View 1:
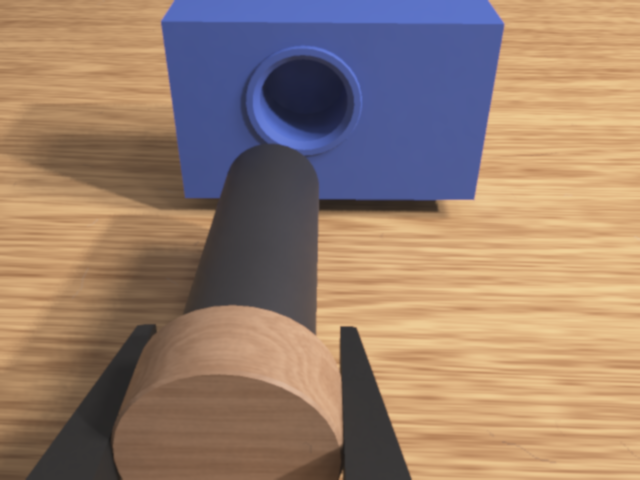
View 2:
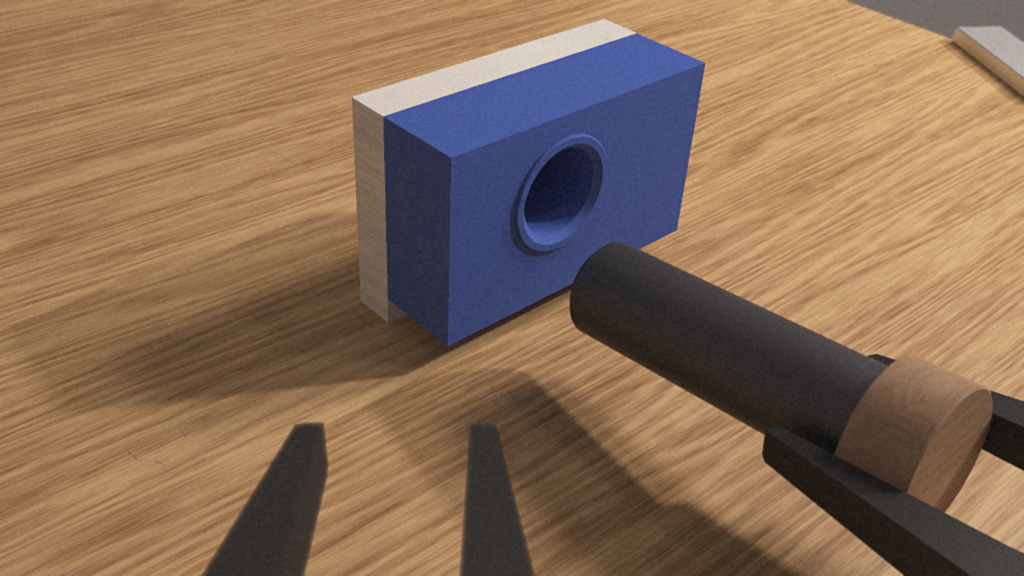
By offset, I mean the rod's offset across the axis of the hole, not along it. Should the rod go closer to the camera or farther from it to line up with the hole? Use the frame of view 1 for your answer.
Closer

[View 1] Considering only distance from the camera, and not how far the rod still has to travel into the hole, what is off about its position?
It is too far from the camera

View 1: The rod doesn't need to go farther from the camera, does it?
No, it doesn't.

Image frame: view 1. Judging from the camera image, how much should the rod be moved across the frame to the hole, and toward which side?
6.7 mm toward the right

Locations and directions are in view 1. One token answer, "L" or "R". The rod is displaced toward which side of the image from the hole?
L

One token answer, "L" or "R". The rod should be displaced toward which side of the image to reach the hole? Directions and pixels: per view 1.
R

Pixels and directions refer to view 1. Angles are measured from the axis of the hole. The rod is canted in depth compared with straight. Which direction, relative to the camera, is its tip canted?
Away from the camera

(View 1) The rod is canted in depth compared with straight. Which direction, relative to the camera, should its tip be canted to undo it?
Toward the camera

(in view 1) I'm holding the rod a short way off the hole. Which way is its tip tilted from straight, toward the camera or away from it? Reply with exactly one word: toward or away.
away
